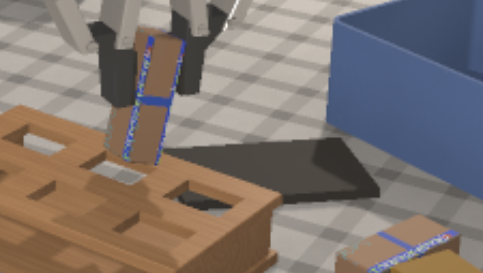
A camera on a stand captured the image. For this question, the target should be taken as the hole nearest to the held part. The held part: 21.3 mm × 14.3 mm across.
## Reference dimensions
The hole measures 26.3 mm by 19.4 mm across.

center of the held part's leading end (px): (130, 156)
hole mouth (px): (118, 167)
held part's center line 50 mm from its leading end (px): (156, 36)
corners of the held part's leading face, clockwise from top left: (105, 148), (131, 150), (155, 165), (128, 162)
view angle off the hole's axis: 63°
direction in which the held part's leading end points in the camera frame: [-0.21, 0.97, 0.10]
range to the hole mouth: 64.0 cm
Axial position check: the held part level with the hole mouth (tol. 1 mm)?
no
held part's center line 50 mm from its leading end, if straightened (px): (134, 41)
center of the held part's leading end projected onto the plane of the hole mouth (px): (129, 171)
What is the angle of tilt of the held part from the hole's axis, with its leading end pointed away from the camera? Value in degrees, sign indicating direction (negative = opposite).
-14
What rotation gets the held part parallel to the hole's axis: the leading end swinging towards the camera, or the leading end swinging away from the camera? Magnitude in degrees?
away, 14°
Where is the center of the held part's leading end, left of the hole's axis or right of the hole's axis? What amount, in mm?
right, 4.8 mm
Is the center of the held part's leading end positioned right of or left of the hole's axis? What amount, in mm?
right, 4.8 mm
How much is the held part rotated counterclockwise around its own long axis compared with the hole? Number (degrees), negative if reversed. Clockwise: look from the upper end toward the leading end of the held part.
-27
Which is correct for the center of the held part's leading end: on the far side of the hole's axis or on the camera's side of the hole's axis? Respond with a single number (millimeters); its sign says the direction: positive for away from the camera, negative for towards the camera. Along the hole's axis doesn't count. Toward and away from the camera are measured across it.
-3.4
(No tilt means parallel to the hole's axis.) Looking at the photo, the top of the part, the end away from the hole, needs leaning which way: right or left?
left
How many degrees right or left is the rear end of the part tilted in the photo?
10° right.
